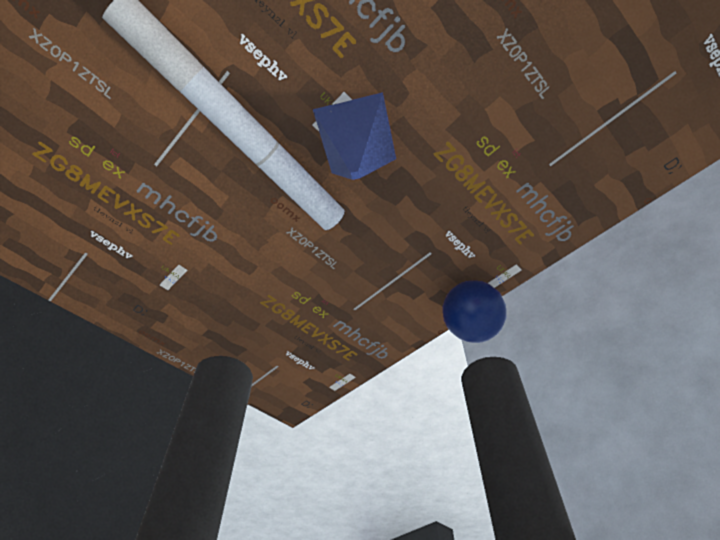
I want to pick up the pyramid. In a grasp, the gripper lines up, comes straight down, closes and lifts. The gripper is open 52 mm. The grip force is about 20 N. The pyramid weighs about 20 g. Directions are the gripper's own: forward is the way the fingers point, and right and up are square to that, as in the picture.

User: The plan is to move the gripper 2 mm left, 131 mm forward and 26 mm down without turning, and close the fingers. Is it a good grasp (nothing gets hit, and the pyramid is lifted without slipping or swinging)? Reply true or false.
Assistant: false

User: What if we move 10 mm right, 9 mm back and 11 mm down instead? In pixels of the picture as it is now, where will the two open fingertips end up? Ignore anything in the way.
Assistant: (294, 430) and (502, 430)

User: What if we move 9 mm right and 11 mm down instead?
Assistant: (294, 399) and (490, 399)
